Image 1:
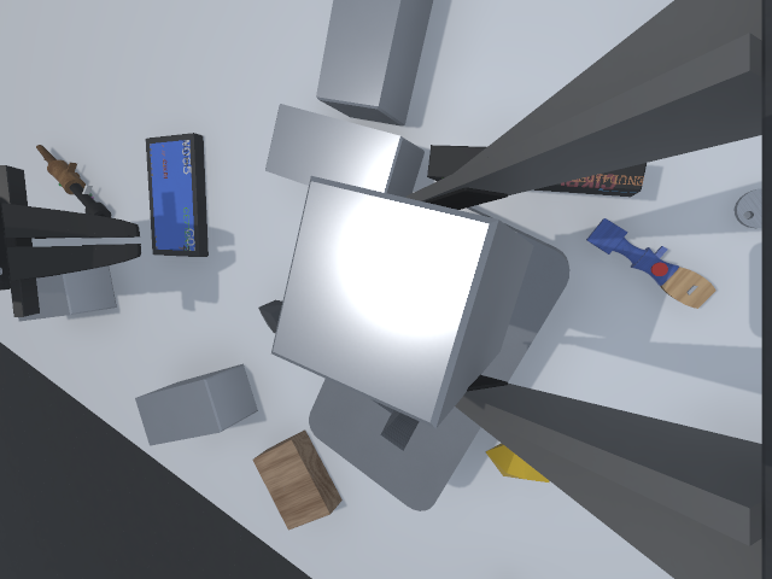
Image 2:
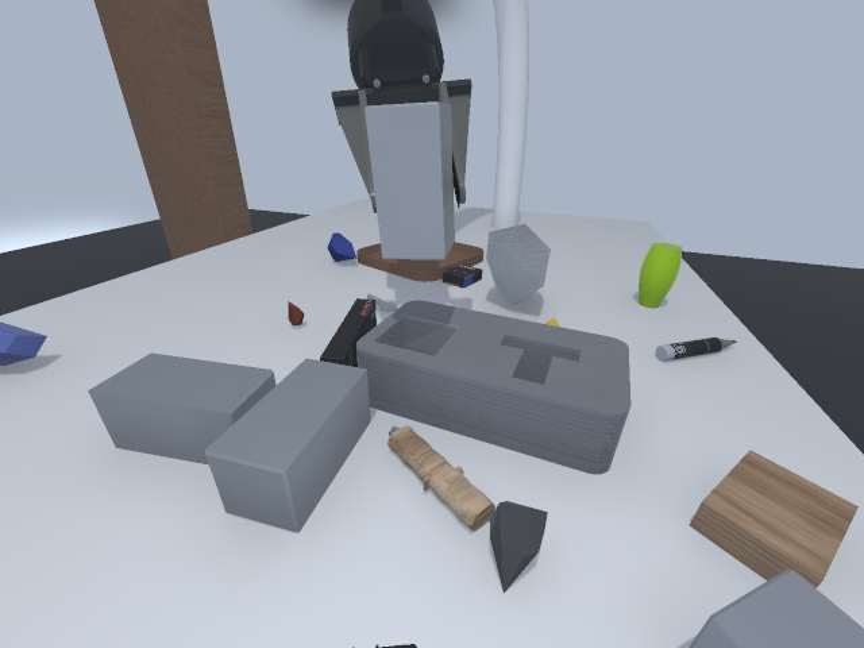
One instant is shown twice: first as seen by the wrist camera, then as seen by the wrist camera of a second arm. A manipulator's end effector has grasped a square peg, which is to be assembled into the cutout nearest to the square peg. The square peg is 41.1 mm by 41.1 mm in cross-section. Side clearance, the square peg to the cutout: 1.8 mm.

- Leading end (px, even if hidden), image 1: (464,283)
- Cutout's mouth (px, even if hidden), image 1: (446,267)
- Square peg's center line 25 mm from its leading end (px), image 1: (447,285)
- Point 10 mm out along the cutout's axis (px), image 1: (441,268)
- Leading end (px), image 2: (420,250)
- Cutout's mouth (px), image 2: (417,333)
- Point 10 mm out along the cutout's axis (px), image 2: (417,320)
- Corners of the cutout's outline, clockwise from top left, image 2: (372,340), (403,315), (458,326), (434,355)
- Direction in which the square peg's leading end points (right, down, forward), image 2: [0.04, 0.87, 0.49]
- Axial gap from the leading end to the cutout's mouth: 0.0526 m
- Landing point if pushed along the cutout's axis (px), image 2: (420,320)
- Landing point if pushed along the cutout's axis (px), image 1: (487,272)
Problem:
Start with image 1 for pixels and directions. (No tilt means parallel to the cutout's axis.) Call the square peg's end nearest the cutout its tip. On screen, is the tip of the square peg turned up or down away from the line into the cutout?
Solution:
down
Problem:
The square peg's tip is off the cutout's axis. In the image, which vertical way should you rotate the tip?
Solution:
Up
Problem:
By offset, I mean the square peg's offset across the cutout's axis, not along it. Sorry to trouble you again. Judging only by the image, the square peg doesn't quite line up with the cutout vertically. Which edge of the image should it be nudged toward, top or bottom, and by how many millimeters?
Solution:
Top, 2.3 mm
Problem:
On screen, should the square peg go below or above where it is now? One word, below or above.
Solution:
above
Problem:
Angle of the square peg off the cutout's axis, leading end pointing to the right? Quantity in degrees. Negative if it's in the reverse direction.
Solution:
+1
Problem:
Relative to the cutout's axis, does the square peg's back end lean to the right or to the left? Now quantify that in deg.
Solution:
Left, 1°
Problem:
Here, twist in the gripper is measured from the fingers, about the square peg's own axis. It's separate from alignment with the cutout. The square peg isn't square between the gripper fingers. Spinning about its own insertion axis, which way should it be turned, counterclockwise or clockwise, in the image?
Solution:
counterclockwise
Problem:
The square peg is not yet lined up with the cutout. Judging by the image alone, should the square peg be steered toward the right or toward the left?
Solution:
Toward the left
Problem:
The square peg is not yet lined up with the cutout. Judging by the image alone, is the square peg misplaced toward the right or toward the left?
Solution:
Toward the right
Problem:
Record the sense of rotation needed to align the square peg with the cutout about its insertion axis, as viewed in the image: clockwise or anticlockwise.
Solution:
clockwise
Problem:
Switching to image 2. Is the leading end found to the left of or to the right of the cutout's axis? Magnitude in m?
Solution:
Right, 0.0019 m
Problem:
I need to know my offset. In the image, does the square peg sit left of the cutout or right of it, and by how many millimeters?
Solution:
Right of it, 1.9 mm
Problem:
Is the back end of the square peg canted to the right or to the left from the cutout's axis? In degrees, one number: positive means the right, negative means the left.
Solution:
-4
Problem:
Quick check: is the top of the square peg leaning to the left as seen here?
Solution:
Yes.
